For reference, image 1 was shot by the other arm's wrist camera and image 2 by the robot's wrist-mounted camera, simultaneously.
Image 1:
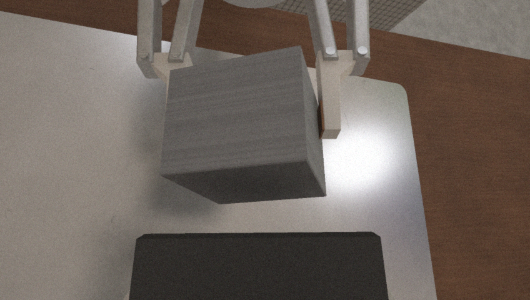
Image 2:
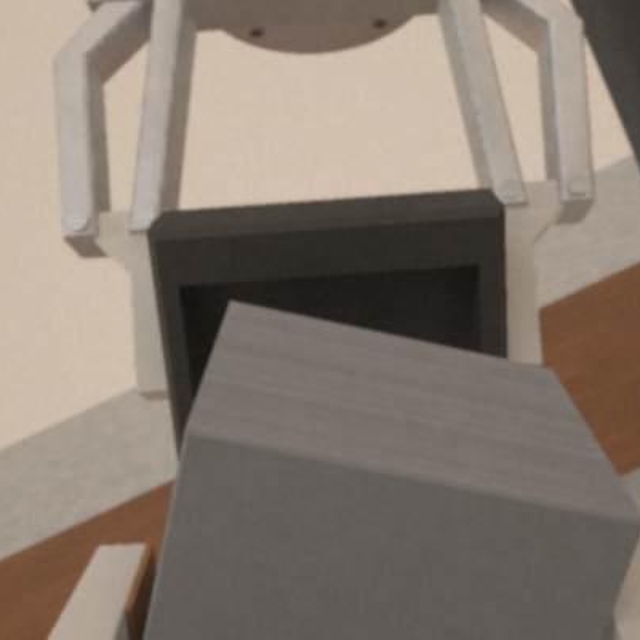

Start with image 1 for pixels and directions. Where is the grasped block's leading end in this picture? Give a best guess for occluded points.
[253, 187]

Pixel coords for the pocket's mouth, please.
[259, 245]

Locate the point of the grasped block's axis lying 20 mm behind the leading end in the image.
[253, 143]

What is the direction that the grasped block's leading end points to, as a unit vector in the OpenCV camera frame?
[0.01, 0.93, -0.36]

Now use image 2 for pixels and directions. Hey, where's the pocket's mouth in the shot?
[339, 412]

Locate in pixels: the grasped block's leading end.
[355, 478]

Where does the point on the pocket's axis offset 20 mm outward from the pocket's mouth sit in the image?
[340, 462]

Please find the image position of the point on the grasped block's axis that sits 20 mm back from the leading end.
[359, 545]

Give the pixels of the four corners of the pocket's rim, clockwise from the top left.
[178, 285], [479, 264], [487, 528], [212, 547]

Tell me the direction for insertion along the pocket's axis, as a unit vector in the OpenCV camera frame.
[-0.01, -0.27, 0.96]

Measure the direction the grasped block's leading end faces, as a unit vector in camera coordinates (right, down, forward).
[-0.01, -0.27, 0.96]

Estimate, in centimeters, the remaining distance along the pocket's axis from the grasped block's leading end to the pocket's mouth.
2.37 cm

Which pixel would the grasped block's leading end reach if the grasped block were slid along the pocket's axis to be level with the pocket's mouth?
[352, 417]

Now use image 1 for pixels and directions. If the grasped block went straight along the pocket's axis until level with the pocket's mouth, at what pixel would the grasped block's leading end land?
[253, 245]

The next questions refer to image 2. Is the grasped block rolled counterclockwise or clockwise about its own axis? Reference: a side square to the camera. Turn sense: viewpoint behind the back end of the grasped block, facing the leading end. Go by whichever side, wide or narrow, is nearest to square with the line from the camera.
Clockwise

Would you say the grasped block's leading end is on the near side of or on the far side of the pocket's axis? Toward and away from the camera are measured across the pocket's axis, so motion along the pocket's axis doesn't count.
Far side

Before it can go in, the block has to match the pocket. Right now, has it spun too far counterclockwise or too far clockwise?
clockwise

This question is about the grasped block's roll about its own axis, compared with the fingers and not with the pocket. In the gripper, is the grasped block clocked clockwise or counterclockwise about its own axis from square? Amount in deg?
16 degrees clockwise
